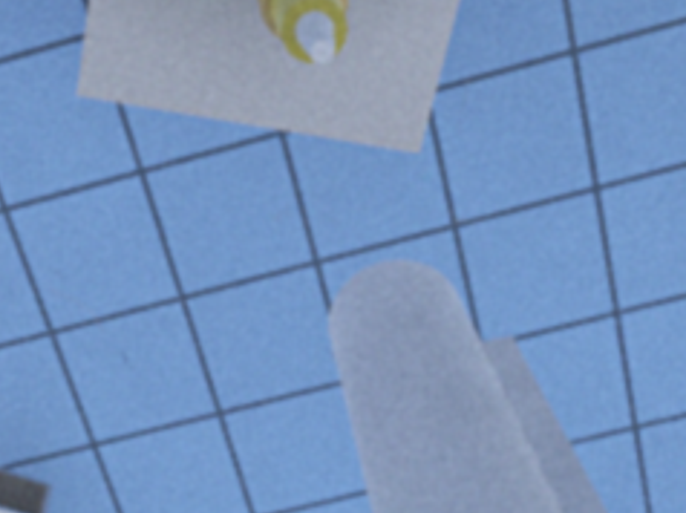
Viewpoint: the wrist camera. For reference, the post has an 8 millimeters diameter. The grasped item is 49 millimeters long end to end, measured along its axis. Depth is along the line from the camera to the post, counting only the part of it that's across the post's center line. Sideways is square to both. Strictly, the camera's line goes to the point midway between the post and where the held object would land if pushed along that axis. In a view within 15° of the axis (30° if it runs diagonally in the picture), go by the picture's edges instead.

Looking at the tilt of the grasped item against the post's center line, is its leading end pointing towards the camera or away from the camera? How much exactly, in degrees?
Away, 1°
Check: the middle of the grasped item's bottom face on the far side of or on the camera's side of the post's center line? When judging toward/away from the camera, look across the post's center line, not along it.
Far side
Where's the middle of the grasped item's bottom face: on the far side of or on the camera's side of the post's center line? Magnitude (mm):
Far side, 17.5 mm
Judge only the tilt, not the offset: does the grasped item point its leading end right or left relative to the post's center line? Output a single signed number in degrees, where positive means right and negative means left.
-1
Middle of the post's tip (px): (322,52)
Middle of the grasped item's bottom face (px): (394,320)
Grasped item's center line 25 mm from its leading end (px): (448,470)
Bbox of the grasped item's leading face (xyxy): [328, 258, 460, 379]
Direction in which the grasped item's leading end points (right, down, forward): [-0.01, -0.43, 0.90]
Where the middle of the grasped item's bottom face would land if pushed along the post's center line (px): (359,211)
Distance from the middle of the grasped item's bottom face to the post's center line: 17.5 mm
